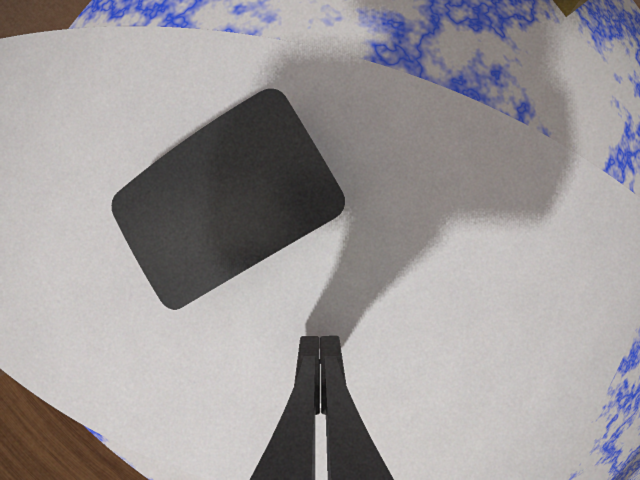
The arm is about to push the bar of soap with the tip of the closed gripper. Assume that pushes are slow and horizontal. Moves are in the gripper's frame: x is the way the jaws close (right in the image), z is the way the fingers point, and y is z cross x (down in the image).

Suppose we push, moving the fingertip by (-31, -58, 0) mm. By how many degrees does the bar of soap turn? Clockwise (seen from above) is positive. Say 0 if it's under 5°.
0
